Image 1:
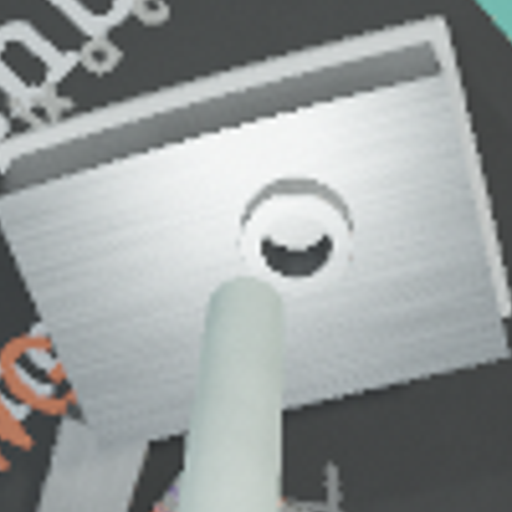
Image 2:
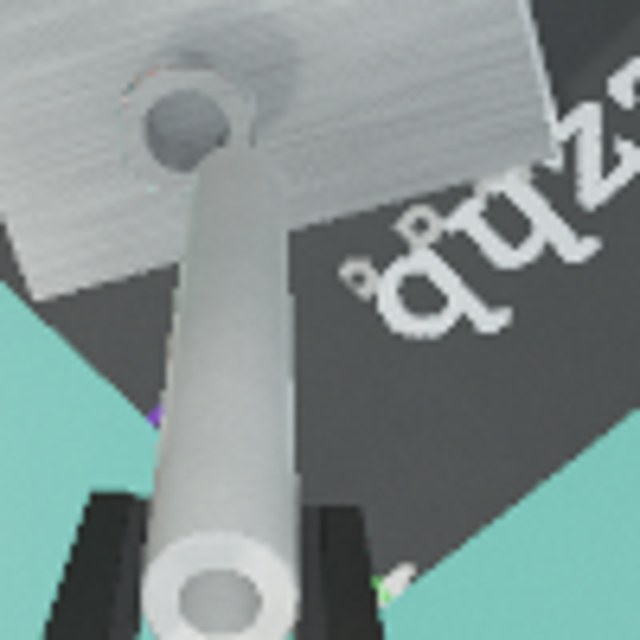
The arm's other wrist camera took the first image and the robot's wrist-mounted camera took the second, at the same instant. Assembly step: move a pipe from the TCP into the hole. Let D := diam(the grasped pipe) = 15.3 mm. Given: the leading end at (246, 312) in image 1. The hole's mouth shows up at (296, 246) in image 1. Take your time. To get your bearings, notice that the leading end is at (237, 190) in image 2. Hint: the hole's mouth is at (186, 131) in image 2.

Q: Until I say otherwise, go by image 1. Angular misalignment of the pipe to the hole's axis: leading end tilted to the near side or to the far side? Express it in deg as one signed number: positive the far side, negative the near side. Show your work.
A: If it were straight, the pipe would be seen about 28° from end-on
It's seen about 27° from end-on
Its back end leans 28 - 27 = 1° to the near side, so its leading end points to the far side
Answer: 1
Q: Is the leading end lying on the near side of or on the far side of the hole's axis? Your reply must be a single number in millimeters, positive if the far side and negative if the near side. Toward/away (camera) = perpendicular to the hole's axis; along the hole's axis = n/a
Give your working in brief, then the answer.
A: Image 1: leading end at (246, 312), hole at (296, 246)
Image 2: leading end at (237, 190), hole at (186, 131)
Let g be the gap along the axis, d the offset away from image 1's camera, and s the offset to the right in image 1
s ≈ -10.1 mm
In image 1 it looks 12.5 mm out along the axis: 0.43 g + 0.9 d + 0.04 s = 12.5
In image 2 it looks 7.5 mm out along the axis: 0.28 g - 0.94 d + 0.19 s = 7.5
Solving: g = 31.4 mm, d = -0.7 mm
Answer: -0.7
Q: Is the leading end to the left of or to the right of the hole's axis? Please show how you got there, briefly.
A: Leading end at (246, 312), hole at (296, 246)
Gap along the axis ≈ 31.5 mm
Pushed straight in, it lands at (250, 243)
Its miss has a component of 46.7 px left
Scale that way ≈ 4.63 px/mm
Offset = 46.7 / 4.63 = 10.1 mm
Answer: Left
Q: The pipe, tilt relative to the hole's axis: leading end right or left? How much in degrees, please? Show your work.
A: Leading end at (246, 312)
50 mm back along its center line: (233, 452)
If it were straight, that would be at (237, 459)
The difference has a component of 3.9 px left
At about 6.2 px/mm, that's 3.9 / 6.2 = 0.6 mm
Its back end leans asin(0.6 / 50) = 1° that way, so its leading end points right
Answer: Right, 1°
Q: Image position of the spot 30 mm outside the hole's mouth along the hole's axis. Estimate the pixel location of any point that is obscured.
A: (297, 312)
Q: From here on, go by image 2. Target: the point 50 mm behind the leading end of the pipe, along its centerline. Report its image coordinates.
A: (232, 319)
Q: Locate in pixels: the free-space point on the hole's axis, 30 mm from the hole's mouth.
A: (175, 182)
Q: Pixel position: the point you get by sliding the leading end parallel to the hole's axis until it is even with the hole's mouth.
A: (242, 135)
